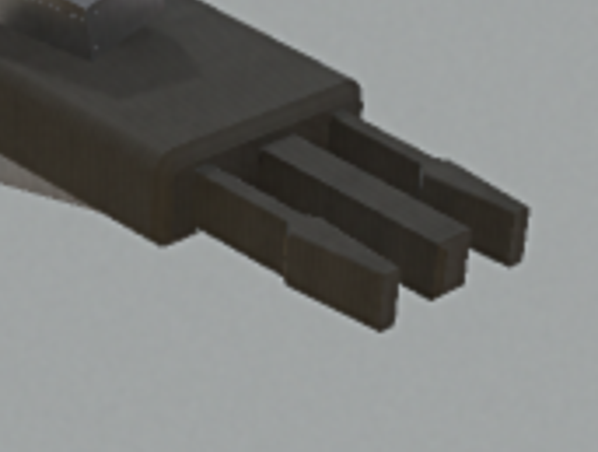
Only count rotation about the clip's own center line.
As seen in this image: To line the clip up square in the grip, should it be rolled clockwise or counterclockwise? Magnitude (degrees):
counterclockwise, 10°

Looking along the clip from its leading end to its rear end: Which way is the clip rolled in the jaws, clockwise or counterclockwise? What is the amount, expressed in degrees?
clockwise, 10°

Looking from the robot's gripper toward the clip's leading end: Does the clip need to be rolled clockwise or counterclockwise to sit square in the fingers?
clockwise

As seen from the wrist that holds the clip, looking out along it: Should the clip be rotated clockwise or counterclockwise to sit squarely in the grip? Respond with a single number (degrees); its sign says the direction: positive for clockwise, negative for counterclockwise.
10
